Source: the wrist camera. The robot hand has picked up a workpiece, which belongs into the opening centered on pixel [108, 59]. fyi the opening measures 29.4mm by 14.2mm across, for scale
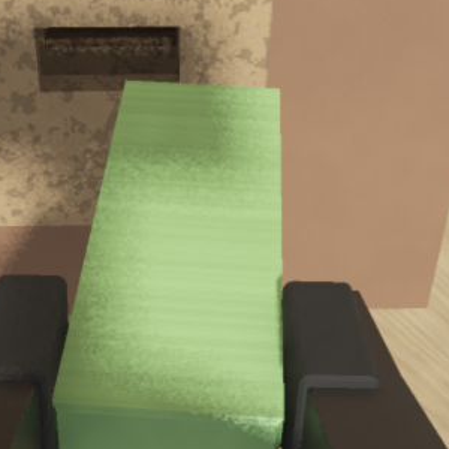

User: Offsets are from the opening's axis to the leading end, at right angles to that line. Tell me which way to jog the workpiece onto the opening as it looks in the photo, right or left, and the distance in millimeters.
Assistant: Left, 17.8 millimeters
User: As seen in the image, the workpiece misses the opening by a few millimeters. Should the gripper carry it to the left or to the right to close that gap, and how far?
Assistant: To the left, 17.8 mm
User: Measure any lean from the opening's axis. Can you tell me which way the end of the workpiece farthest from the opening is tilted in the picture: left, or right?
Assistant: Left
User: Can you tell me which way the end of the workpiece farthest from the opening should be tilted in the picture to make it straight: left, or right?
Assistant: Right
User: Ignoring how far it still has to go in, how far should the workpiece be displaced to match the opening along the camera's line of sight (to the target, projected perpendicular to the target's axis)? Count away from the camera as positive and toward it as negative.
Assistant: -0.8 mm
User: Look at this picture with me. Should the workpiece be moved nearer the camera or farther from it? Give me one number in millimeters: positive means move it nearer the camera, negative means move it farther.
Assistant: +0.8 mm
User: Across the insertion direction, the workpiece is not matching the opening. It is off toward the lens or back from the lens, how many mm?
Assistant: Back from the lens, 0.8 mm.
